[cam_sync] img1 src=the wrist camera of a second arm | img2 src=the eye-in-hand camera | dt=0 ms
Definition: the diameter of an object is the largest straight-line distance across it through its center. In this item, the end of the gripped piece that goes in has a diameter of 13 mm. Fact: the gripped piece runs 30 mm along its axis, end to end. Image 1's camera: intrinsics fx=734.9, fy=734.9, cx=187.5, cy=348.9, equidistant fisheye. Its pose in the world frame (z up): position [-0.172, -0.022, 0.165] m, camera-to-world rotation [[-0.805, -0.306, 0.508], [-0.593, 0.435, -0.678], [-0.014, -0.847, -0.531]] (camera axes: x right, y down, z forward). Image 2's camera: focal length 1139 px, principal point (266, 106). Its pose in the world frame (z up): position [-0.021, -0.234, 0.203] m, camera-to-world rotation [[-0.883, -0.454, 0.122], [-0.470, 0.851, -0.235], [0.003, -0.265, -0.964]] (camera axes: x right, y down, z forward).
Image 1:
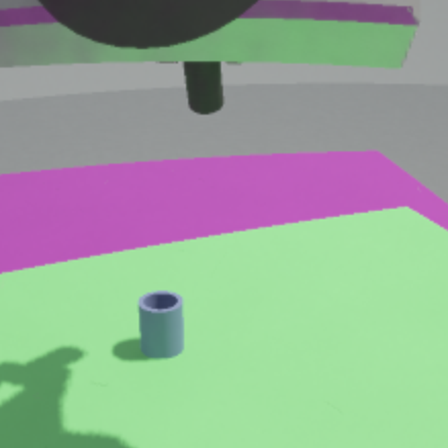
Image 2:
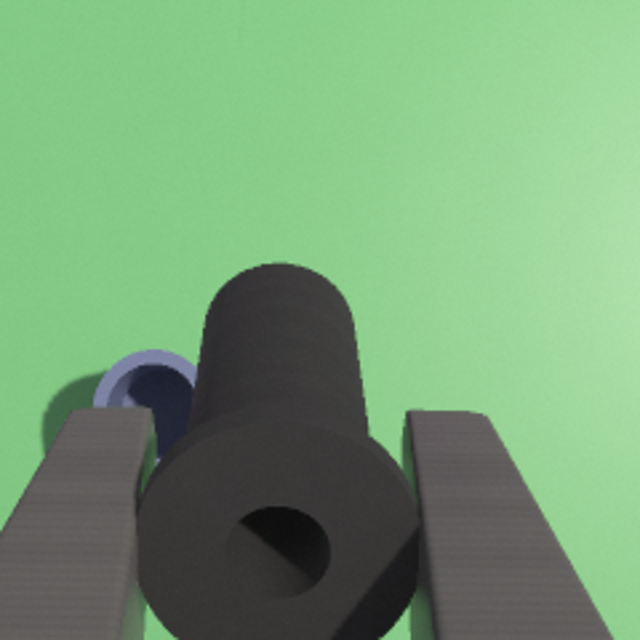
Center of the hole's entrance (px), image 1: (160, 301)
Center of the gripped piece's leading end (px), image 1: (206, 102)
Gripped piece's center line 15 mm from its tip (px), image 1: (202, 71)
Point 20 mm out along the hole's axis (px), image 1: (159, 256)
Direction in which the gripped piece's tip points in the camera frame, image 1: [0.10, 0.48, 0.87]
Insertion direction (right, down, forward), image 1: [0.01, 0.85, 0.53]
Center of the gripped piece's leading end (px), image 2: (279, 333)
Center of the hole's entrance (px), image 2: (152, 410)
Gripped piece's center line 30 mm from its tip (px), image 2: (277, 552)
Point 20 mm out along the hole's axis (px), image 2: (138, 409)
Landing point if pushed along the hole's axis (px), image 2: (271, 371)
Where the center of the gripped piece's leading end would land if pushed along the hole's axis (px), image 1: (206, 296)

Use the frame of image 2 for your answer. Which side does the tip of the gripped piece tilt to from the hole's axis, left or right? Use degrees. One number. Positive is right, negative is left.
+1.0

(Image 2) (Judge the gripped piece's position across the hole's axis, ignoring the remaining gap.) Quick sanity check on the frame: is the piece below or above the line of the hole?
Above

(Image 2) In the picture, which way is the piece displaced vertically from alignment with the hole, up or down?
Up

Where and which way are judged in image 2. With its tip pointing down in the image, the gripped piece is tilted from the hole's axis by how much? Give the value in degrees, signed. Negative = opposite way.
-29.7

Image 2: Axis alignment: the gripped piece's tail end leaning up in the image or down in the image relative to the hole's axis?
Down

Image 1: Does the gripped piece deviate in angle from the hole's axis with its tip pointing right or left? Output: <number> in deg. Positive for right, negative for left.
+5.4

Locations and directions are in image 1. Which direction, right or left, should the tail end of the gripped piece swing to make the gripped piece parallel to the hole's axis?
Right

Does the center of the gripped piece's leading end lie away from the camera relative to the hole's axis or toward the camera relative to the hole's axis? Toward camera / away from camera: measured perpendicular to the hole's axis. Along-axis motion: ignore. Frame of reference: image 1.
Away

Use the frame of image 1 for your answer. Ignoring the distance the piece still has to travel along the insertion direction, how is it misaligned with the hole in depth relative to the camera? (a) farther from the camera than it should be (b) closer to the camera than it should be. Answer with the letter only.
a
